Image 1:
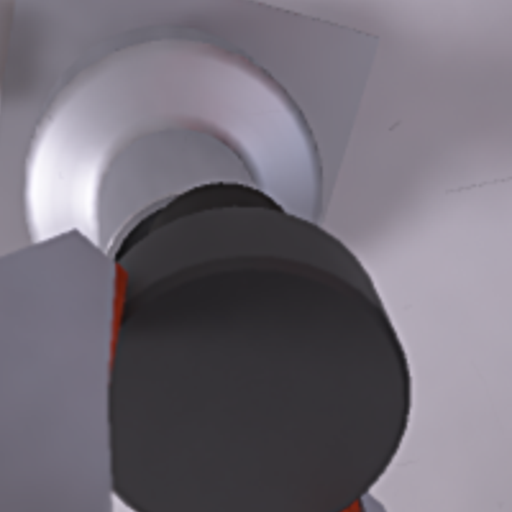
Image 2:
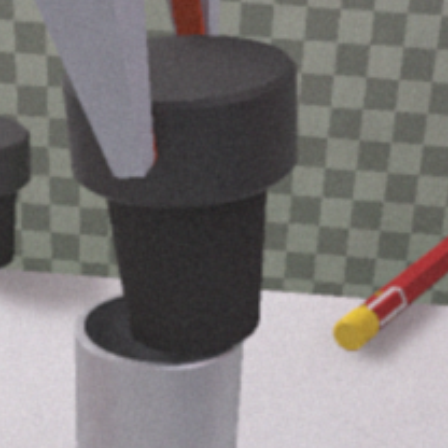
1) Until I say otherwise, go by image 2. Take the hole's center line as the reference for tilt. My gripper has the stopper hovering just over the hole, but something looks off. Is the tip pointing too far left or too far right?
Too far right.

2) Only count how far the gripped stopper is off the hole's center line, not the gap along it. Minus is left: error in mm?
5.9 mm
